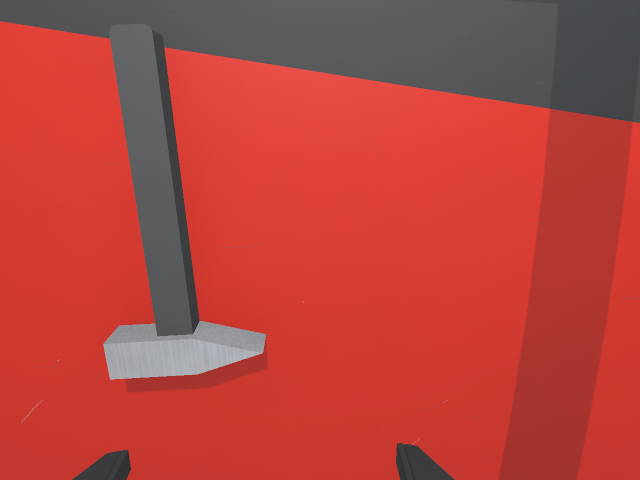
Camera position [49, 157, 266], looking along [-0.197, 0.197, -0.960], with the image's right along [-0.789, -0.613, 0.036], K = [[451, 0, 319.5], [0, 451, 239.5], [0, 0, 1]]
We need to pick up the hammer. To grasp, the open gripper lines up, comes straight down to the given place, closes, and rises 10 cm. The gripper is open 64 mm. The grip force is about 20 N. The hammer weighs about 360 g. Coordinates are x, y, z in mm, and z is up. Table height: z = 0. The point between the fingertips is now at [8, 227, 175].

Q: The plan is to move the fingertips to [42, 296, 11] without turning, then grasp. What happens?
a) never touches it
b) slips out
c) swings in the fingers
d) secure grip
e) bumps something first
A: d

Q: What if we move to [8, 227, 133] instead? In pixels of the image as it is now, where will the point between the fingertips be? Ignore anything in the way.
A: [274, 362]

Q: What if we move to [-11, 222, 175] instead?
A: [338, 479]

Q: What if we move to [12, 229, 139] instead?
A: [259, 370]

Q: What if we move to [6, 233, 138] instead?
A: [265, 386]

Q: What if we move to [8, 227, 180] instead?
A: [262, 471]
